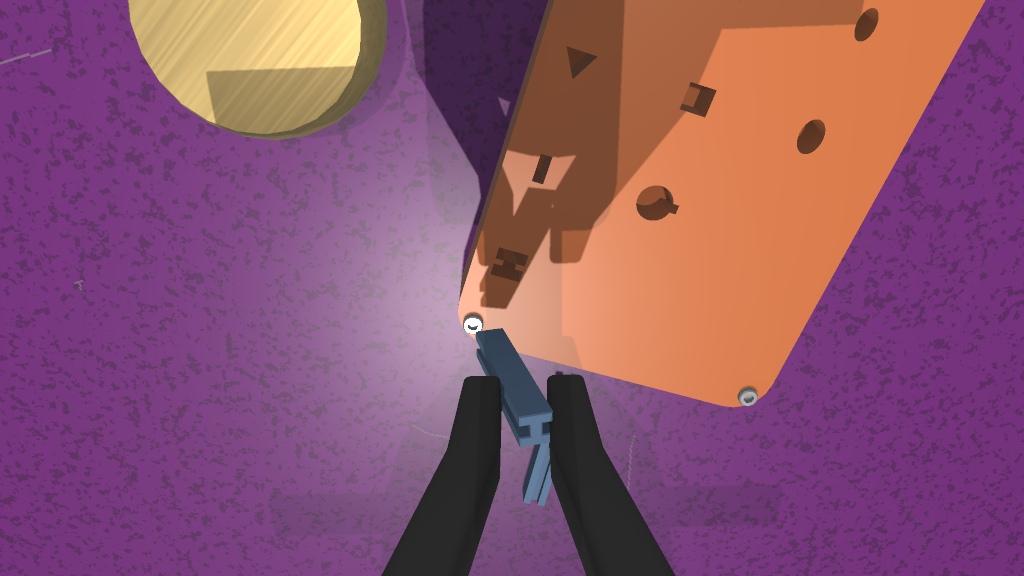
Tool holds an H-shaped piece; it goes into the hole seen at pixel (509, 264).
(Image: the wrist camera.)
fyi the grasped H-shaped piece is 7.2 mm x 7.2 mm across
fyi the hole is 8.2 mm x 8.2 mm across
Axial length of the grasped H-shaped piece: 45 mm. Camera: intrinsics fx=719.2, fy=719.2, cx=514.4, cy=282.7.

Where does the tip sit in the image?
[489, 342]

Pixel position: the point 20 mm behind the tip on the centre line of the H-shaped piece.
[507, 375]

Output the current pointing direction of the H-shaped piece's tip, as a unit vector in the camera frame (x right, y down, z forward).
[-0.25, -0.32, 0.91]

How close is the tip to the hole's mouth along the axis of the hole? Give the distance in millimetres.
12.8 mm

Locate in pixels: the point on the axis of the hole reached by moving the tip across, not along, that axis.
[510, 285]

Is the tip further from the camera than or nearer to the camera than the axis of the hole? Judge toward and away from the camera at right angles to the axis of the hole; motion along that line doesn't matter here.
Further

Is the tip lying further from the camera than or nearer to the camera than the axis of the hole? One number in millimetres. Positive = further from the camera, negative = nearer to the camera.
16.3

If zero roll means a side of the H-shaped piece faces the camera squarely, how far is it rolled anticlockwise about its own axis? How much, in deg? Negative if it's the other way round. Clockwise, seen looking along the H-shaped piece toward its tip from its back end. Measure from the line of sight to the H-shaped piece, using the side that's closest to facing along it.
-23.0

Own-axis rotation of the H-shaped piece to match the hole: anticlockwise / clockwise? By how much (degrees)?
18.7° clockwise

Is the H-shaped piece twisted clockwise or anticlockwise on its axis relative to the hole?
Anticlockwise

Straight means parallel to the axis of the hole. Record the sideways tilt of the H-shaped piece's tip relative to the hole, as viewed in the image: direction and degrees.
Left, 13.1°

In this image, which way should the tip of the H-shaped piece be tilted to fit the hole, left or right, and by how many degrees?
Right, 13.1 degrees

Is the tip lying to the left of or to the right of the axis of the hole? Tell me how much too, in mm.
5.3 mm left

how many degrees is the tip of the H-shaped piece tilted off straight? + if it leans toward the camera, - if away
-6.1°

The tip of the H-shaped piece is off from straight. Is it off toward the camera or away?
away
